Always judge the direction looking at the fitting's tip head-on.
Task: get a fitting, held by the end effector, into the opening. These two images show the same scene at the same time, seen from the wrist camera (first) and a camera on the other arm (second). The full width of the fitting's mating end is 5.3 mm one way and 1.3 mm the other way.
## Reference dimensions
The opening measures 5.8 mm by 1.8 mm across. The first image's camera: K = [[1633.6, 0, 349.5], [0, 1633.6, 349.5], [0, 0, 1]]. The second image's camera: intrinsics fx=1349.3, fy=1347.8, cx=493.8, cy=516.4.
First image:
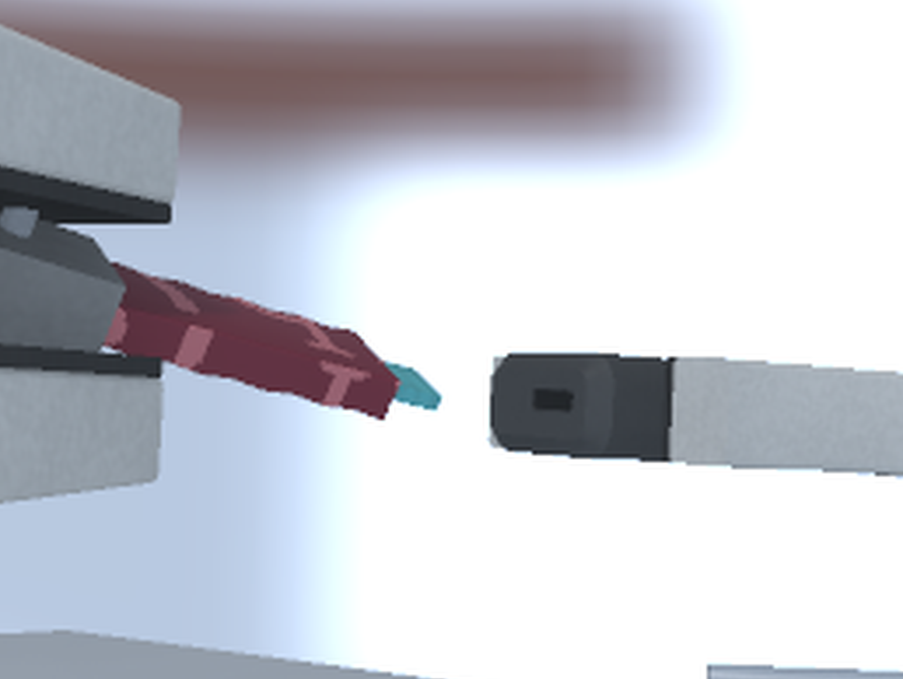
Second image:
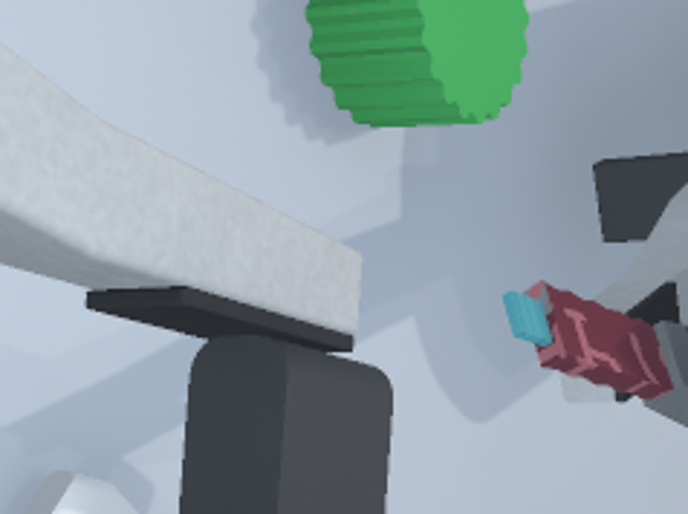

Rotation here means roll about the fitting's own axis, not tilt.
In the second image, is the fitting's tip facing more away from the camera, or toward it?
Toward

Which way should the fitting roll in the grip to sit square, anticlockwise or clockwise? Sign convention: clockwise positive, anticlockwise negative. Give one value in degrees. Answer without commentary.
+25
